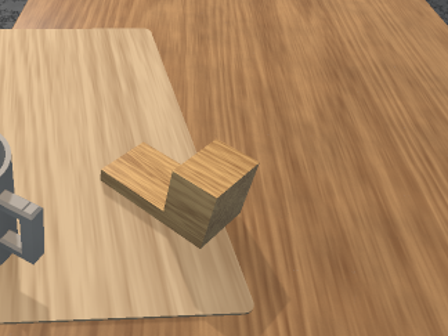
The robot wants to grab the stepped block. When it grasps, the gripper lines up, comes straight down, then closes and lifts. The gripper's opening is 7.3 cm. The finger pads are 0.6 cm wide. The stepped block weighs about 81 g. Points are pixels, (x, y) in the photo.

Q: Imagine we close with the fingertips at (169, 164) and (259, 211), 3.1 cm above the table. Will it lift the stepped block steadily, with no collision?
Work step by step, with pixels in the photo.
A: Way in: clear.
The fingers overlap it by 2.0 cm from their tips.
Width at the pads: 3.6 cm
Once gripped, the pads press on it about 5° from head-on.
Weight: about 81 g
Center of mass: (190, 189), 1.5 cm horizontally from the middle of where it's gripped
The pads can hold that.
Answer: Yes.
